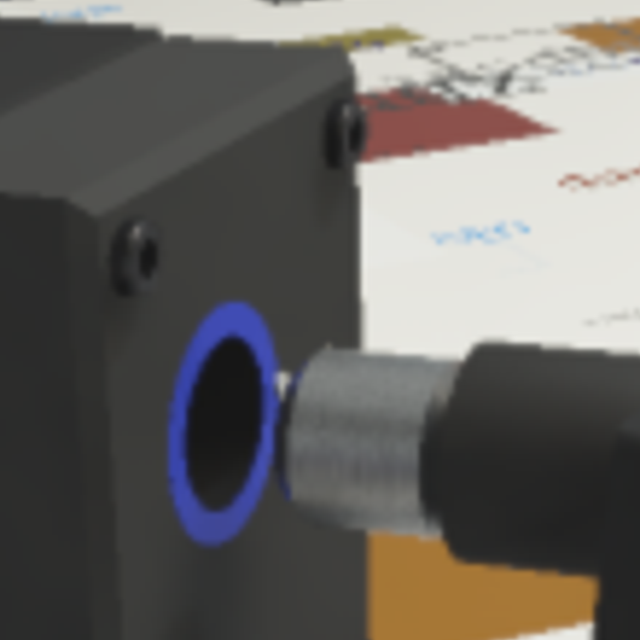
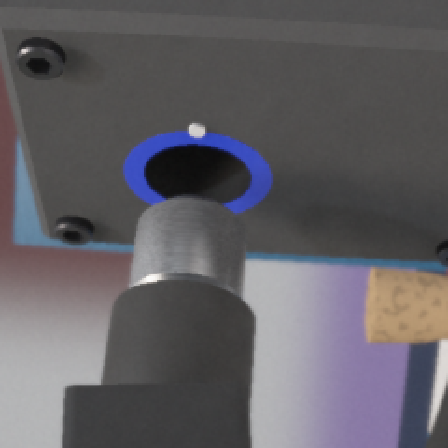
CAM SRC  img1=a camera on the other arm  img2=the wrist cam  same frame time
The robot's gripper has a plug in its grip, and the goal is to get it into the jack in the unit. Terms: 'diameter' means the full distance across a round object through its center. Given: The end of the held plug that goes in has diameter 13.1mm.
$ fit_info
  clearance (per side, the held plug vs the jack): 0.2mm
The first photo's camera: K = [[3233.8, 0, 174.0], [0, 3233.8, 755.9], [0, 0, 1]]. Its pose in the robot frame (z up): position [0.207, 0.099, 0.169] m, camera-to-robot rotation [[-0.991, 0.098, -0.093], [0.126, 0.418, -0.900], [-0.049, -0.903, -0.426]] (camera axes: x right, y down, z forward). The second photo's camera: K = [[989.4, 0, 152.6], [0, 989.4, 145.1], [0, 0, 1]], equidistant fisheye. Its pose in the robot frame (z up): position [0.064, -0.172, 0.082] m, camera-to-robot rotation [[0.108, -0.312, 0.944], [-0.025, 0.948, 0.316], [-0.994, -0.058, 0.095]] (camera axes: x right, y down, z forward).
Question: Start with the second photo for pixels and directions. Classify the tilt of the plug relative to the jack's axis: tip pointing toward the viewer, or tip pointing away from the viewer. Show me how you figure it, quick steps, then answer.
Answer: If it were straight, the plug would be seen about 57° from end-on
It's seen about 54° from end-on
Its tail end leans 57 - 54 = 3° toward the viewer, so its tip points away from the viewer
Answer: Away

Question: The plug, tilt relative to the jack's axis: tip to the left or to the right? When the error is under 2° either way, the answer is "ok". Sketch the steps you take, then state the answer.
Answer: Tip at (193, 218)
20 mm back along its center line: (178, 365)
If it were straight, that would be at (178, 370)
The difference has a component of 0.6 px to the left
At about 9.16 px/mm, that's 0.6 / 9.16 = 0.1 mm
Its tail end leans asin(0.1 / 20) = 0° that way
Answer: ok

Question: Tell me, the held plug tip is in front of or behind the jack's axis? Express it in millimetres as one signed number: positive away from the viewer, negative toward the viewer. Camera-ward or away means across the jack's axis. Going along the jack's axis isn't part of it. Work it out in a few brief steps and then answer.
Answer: The second photo: tip at (193, 218), jack at (197, 176)
The first photo: tip at (296, 433), jack at (224, 424)
Let g be the gap along the axis, d the offset away from the second photo's camera, and s the offset to the right in the second photo
s ≈ 0.0 mm
In the second photo it looks 5.0 mm out along the axis: 0.82 g + 0.58 d = 5.0
In the first photo it looks 5.4 mm out along the axis: 0.9 g - 0.41 d + 0.14 s = 5.4
Solving: g = 6.0 mm, d = 0.1 mm
Answer: 0.1
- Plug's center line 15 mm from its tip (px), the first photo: (488, 453)
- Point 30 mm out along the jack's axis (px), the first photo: (601, 471)
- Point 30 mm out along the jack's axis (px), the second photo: (175, 403)
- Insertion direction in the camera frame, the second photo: [0.10, -0.80, 0.60]
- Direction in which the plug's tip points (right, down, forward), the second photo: [0.11, -0.76, 0.64]
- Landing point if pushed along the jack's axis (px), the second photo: (197, 177)
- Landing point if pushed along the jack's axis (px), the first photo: (223, 424)
